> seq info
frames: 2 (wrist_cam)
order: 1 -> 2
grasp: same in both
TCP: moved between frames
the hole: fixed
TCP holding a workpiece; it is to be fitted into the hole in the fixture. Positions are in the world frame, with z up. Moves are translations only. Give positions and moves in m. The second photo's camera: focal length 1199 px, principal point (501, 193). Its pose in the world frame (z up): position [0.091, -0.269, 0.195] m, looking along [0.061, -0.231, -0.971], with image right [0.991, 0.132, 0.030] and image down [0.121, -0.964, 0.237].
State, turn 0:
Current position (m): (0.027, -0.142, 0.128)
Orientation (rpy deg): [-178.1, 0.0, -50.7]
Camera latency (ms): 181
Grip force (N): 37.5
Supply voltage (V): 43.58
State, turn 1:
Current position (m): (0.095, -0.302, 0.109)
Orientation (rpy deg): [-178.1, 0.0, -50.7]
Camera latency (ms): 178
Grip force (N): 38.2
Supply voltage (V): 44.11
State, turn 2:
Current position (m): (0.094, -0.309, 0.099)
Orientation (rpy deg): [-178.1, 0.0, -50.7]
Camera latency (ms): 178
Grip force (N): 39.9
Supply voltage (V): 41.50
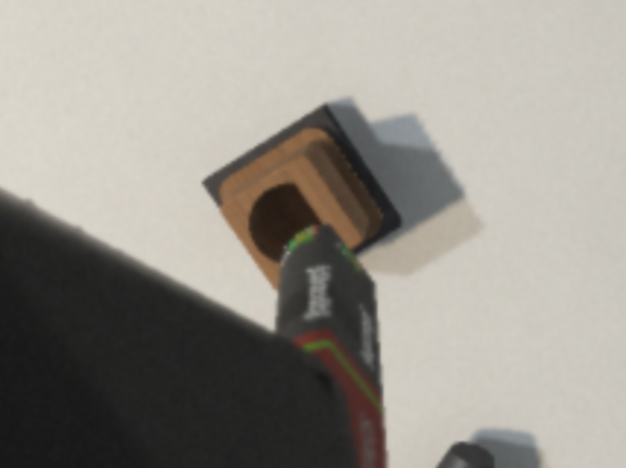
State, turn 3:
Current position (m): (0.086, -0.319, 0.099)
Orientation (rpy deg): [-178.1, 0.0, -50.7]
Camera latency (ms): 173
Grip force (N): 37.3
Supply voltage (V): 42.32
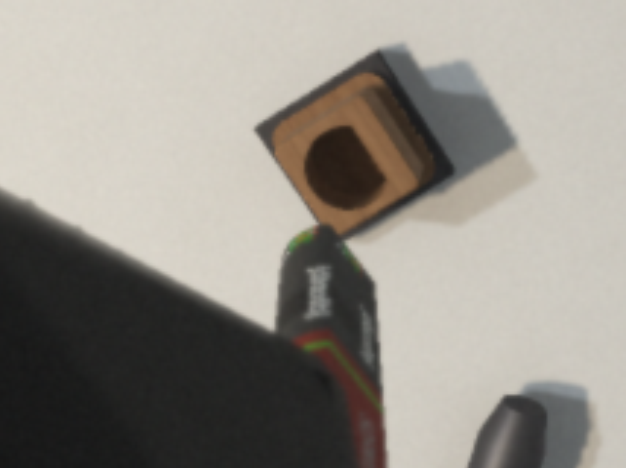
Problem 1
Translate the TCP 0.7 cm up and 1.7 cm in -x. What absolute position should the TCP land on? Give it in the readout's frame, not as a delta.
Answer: (0.069, -0.319, 0.106)

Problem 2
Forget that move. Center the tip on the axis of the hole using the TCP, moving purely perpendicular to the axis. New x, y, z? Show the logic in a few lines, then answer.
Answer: Now at (0.086, -0.319, 0.099)
Move by (-0.002, 0.002, 0.000)
x: 0.086 - 0.002 = 0.084
y: -0.319 + 0.002 = -0.317
z: 0.099 + 0.000 = 0.099
So: (0.084, -0.317, 0.099)

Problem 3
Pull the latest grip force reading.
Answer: 37.3 N

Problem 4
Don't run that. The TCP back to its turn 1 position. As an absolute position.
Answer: (0.095, -0.302, 0.109)
